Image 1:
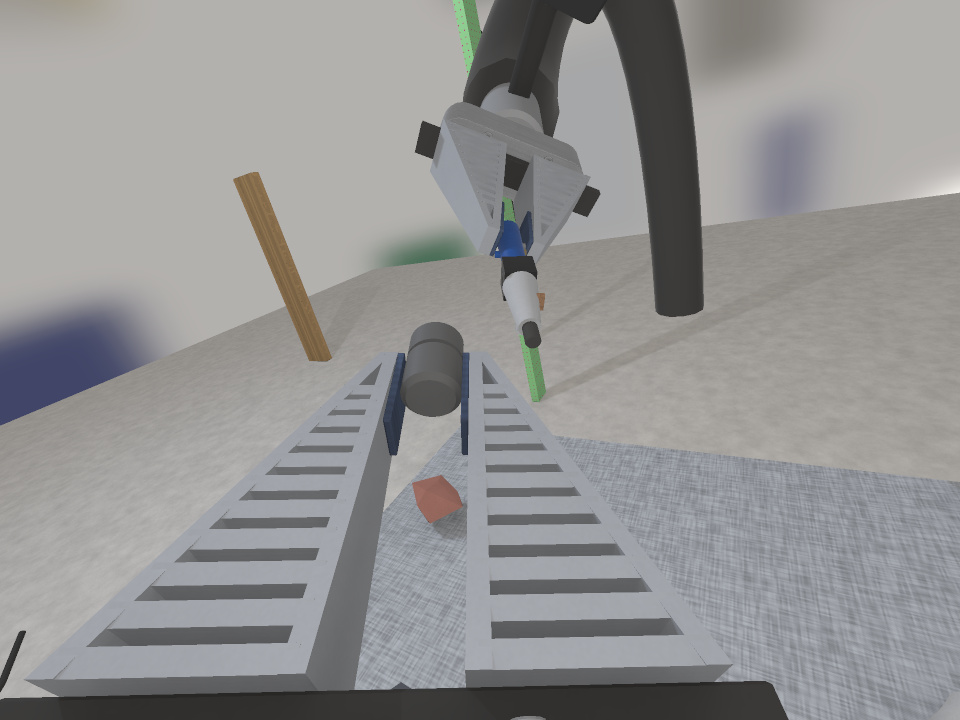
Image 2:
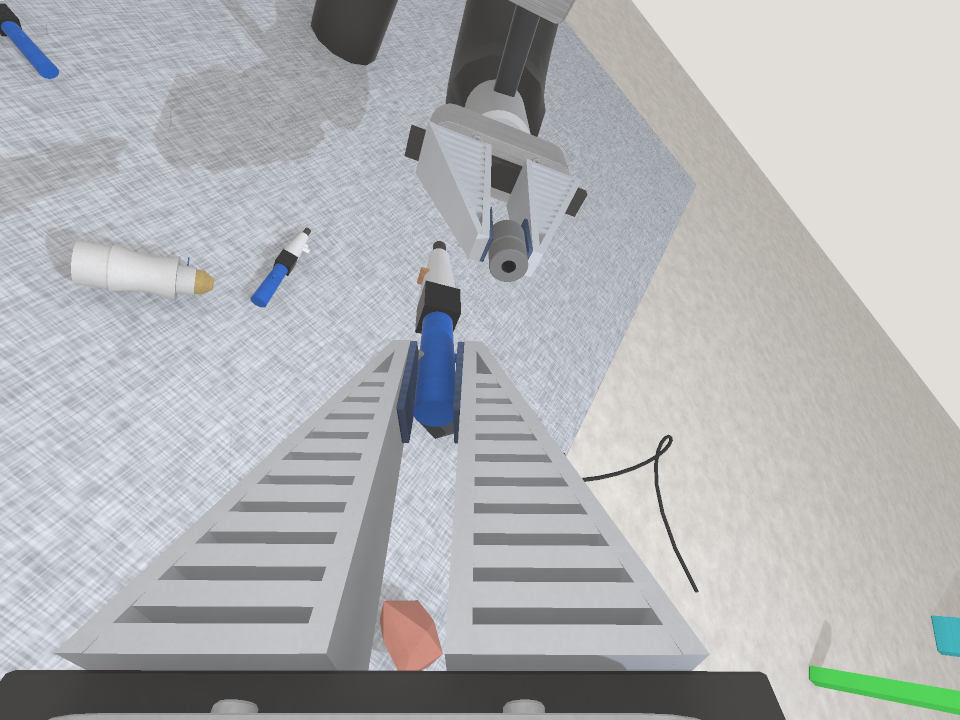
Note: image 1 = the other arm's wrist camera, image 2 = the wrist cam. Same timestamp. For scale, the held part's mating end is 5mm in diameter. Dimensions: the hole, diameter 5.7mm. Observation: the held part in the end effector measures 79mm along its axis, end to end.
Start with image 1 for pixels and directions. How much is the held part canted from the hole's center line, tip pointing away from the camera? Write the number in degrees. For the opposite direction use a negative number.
+2.5

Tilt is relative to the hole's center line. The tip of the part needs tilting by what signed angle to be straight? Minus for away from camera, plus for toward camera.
+2.5°

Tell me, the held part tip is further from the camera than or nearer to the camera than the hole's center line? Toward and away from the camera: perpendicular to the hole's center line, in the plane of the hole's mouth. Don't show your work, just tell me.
further

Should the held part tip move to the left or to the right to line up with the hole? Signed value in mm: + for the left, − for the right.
+29

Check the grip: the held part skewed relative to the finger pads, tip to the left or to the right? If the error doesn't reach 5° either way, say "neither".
neither

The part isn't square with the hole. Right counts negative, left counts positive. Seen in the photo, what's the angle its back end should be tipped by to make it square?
-2.0°

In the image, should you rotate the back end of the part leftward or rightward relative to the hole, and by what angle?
Rightward, 2.0°
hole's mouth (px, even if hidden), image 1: (437, 343)
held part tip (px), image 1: (533, 342)
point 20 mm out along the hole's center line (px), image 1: (441, 308)
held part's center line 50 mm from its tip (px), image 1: (514, 263)
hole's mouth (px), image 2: (508, 266)
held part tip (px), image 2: (439, 245)
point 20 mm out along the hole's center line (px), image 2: (511, 298)
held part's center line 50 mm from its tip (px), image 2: (437, 334)
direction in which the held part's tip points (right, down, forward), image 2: [-0.06, -0.72, 0.69]
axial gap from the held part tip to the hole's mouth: 0 mm
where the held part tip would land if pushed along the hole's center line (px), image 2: (439, 245)
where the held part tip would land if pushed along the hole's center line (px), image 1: (533, 343)
